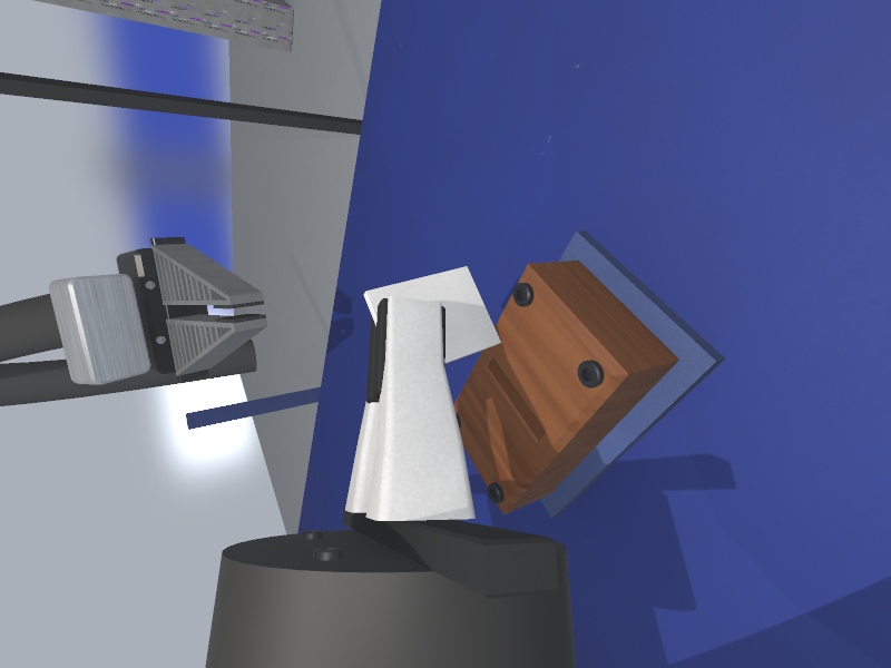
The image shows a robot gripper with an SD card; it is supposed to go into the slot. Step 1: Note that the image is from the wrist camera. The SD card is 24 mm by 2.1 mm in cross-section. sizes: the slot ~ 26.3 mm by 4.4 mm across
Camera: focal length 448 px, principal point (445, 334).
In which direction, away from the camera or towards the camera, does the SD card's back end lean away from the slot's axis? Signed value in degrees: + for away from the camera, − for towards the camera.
3

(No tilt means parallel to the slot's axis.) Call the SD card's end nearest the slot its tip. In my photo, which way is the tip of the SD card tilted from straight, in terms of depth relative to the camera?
Toward the camera

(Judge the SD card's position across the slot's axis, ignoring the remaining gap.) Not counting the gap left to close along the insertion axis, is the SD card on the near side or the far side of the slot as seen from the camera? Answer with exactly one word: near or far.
far

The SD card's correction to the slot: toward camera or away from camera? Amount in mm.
Toward camera, 3 mm.

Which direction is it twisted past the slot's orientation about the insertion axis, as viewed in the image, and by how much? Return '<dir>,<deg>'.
clockwise,25
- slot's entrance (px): (512, 397)
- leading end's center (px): (482, 305)
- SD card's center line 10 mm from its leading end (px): (453, 313)
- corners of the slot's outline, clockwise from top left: (491, 357), (543, 431), (536, 440), (485, 367)
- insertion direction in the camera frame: [0.84, -0.13, 0.53]
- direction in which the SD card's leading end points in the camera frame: [0.83, -0.27, 0.49]
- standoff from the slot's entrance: 2 mm
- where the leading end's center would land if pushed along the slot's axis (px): (487, 304)
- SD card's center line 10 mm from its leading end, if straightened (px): (453, 308)
